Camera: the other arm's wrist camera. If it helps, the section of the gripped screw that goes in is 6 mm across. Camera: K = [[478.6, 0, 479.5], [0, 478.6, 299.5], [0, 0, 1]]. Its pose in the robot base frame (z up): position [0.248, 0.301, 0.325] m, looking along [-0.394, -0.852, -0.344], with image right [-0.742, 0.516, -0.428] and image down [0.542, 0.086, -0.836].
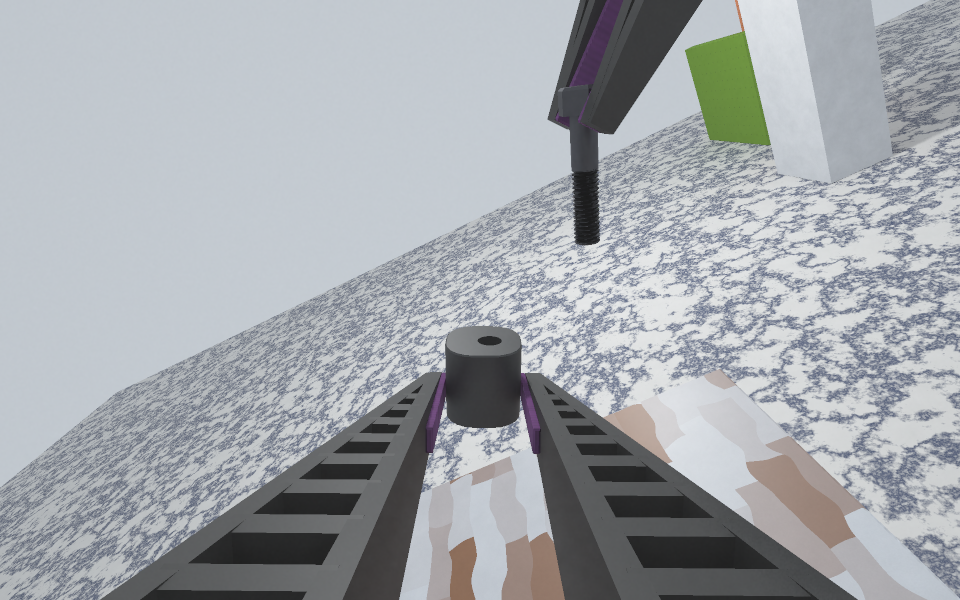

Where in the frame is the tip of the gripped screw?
[587, 241]
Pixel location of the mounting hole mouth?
[489, 340]
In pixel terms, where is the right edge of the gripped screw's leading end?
[599, 240]
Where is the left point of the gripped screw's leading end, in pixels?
[574, 242]
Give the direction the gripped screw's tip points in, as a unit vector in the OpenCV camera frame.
[0.12, 0.91, 0.40]
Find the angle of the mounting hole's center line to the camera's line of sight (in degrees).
67.2°
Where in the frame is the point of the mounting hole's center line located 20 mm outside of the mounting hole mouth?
[490, 269]
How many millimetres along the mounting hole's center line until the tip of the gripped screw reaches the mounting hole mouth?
29.6 mm
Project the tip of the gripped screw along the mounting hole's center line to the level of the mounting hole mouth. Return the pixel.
[578, 358]
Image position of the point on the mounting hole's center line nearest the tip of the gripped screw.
[490, 232]
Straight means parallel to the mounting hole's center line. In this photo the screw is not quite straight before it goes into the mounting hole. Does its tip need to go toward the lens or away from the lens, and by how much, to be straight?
Toward the lens, 6.7°
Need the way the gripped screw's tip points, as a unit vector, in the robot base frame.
[0.25, -0.20, -0.95]
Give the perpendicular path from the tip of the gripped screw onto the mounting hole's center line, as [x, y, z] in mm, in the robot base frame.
[10.3, -20.8, 8.7]
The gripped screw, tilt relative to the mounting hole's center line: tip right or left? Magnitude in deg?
Right, 6.2°
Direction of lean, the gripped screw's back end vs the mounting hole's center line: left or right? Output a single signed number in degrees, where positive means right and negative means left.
-6.2
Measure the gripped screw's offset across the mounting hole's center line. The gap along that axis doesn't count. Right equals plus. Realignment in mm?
-23.3 mm
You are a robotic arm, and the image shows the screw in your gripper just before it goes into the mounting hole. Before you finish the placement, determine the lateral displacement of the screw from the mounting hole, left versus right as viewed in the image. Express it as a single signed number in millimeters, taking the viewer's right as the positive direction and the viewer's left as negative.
+23.3 mm
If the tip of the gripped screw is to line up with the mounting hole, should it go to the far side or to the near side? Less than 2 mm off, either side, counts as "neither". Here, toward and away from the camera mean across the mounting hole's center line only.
Far side
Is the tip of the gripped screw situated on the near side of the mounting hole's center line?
Yes
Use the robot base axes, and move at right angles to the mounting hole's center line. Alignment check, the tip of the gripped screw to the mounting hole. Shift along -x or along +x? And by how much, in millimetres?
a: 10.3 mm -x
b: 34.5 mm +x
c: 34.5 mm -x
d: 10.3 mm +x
d
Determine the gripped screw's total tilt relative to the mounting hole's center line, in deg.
9.2°
